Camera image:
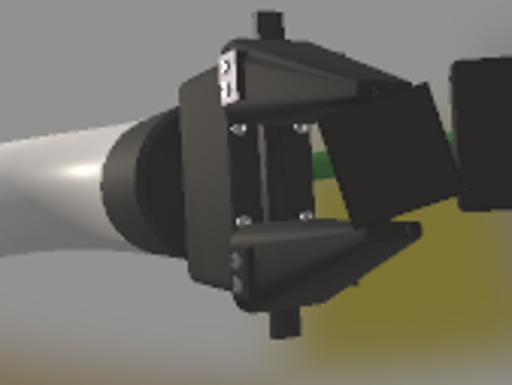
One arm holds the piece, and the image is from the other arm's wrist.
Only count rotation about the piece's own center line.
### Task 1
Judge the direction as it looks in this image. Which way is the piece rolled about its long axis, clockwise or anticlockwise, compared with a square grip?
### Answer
Anticlockwise
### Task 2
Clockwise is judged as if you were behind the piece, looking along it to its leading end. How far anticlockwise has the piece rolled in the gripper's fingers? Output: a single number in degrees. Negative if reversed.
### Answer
-15
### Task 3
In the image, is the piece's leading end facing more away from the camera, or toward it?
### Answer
Toward
